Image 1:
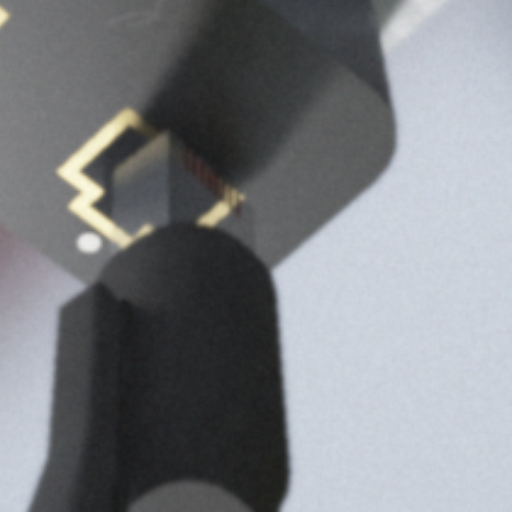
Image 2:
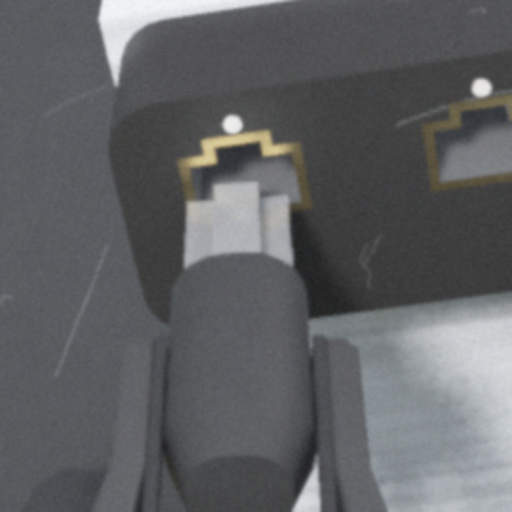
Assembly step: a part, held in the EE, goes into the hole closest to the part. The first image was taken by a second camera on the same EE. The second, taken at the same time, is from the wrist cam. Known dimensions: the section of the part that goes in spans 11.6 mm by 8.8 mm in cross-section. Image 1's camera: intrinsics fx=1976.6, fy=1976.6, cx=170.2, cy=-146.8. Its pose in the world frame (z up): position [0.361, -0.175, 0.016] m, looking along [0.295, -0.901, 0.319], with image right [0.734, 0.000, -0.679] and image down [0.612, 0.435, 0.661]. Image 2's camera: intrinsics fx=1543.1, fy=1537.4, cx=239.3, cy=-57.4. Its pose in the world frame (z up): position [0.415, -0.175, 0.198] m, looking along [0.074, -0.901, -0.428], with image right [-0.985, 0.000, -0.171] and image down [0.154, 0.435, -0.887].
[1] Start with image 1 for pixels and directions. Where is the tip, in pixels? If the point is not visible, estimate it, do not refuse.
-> [184, 187]
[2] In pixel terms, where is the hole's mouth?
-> [151, 184]
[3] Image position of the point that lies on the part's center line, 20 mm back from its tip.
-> [185, 331]
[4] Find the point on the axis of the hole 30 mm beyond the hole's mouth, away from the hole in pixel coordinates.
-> [147, 408]
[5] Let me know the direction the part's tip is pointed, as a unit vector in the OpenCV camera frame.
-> [0.00, -0.43, 0.90]
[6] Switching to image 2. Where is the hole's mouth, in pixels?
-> [245, 184]
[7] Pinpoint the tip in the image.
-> [239, 220]
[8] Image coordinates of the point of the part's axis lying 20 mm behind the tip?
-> [239, 334]
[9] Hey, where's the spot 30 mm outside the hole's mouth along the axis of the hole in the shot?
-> [246, 356]
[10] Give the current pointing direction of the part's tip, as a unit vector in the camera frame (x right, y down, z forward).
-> [0.00, -0.43, 0.90]
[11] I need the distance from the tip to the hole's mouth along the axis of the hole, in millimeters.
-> 3
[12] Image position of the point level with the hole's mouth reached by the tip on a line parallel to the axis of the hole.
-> [239, 207]
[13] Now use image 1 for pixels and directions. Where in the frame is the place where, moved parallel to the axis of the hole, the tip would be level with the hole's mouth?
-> [184, 171]
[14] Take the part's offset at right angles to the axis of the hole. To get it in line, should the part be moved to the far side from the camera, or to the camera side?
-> To the far side from the camera, 2 mm.
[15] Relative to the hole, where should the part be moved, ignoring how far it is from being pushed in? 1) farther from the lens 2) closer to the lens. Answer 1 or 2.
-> 1
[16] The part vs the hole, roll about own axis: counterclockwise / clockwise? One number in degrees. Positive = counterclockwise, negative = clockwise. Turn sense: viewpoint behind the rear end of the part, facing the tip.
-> -5
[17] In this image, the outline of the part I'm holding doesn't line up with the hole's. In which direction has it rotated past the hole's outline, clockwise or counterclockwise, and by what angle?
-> Clockwise, 5°.
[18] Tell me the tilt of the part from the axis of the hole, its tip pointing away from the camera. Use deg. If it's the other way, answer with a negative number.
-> 0
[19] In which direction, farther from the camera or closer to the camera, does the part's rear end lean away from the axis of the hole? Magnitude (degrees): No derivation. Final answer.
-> 0 degrees
